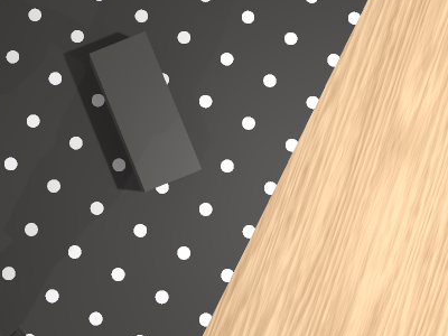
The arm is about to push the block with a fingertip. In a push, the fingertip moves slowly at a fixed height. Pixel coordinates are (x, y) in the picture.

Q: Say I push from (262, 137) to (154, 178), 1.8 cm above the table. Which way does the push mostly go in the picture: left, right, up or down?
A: left

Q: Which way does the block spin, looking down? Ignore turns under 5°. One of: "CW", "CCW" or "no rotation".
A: CW
